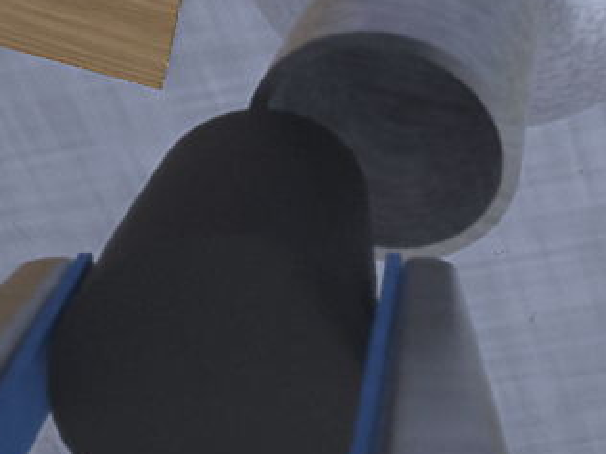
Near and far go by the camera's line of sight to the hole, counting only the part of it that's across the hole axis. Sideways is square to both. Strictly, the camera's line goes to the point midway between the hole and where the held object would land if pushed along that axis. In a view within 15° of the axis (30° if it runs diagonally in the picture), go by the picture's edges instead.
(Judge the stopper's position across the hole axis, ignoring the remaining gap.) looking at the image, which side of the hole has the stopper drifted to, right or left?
left
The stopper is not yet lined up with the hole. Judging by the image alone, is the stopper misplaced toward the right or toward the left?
Toward the left
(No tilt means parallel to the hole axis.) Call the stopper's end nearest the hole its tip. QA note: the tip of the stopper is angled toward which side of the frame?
Left
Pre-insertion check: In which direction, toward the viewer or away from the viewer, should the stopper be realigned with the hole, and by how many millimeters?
Toward the viewer, 10.1 mm
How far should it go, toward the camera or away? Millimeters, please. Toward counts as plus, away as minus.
+10.1 mm
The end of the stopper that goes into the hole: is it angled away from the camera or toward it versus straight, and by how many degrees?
Away from the camera, 12.7°
